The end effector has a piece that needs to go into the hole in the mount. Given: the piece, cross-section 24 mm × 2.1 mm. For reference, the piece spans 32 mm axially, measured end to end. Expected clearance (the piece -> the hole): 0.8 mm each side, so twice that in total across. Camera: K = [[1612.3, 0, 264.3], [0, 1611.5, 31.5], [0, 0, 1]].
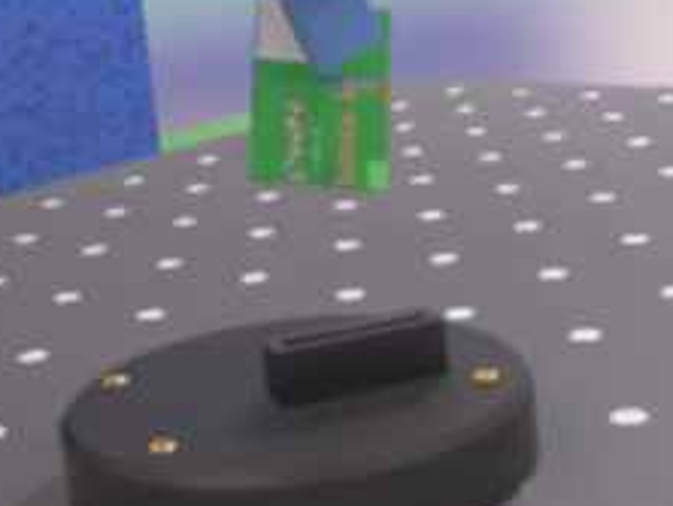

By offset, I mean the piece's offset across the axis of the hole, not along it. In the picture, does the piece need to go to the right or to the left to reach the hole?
It needs to go to the right.
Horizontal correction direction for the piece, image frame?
right
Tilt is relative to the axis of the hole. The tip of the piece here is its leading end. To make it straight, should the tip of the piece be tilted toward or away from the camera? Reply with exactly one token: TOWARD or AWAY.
AWAY
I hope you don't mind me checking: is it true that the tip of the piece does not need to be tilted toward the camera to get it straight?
Yes
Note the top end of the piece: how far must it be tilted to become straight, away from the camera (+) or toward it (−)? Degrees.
-18.8°
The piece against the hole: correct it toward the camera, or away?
away
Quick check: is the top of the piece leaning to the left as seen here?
No.
